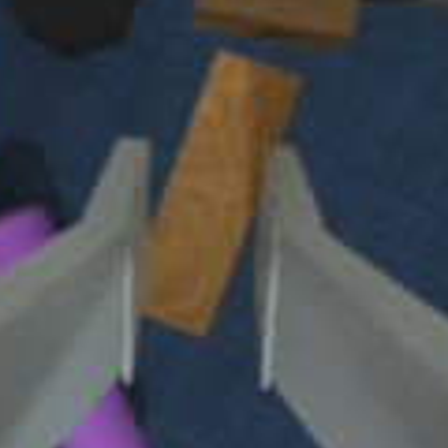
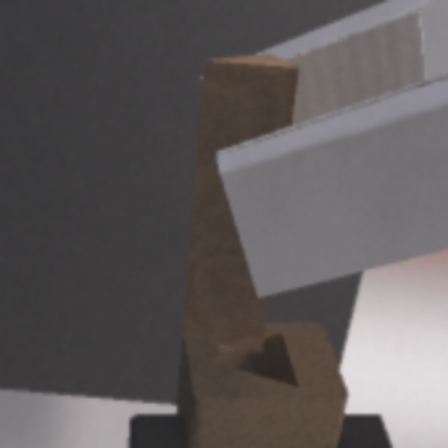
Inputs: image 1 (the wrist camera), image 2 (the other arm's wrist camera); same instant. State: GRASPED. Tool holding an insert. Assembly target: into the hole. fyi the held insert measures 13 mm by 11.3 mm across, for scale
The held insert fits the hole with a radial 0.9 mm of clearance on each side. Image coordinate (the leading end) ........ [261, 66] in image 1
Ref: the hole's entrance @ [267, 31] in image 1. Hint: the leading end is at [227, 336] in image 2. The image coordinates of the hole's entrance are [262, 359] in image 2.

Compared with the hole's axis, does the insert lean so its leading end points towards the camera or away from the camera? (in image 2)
towards
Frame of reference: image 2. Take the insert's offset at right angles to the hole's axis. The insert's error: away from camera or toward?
Toward the camera.
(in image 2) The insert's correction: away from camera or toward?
Away from the camera.
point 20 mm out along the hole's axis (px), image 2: [279, 248]
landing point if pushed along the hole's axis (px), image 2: [224, 360]
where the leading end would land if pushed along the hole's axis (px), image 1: [267, 36]
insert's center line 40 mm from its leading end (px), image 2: [257, 67]
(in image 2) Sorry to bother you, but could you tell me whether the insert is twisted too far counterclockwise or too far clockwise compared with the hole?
Counterclockwise
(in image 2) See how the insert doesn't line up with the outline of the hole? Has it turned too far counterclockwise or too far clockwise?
counterclockwise
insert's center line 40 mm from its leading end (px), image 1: [167, 312]
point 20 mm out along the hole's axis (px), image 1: [241, 166]
